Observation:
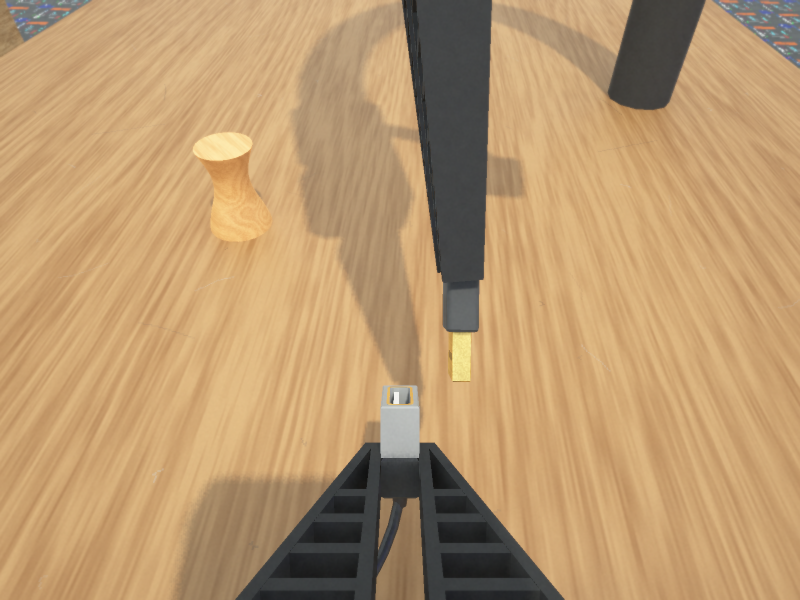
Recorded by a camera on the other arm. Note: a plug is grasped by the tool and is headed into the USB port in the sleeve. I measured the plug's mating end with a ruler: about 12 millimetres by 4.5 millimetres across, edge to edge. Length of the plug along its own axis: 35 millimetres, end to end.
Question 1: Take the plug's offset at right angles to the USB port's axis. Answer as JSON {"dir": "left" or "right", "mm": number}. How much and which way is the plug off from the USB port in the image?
{"dir": "right", "mm": 14.7}
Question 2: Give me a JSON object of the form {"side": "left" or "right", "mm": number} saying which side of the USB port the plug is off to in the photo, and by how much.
{"side": "right", "mm": 14.7}
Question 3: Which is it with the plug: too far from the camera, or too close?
Too close to the camera, 2.0 mm.
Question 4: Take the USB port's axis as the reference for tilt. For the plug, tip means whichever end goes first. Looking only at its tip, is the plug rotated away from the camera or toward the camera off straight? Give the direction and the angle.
Toward the camera, 7°
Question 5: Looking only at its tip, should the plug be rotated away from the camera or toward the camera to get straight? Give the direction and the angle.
Away from the camera, 7°
